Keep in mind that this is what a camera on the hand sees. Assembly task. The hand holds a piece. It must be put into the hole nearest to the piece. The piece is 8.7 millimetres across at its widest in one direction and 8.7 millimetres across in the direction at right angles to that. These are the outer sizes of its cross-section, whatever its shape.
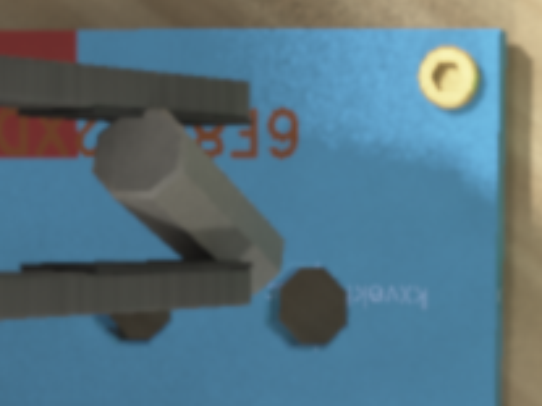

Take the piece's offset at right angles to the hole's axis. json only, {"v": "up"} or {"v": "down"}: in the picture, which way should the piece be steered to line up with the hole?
{"v": "down"}

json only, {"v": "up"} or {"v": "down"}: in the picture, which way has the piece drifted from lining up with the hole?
{"v": "up"}

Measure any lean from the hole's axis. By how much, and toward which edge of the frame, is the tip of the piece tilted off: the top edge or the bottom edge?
20° toward the bottom edge

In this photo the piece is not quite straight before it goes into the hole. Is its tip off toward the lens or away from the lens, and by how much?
Away from the lens, 3°
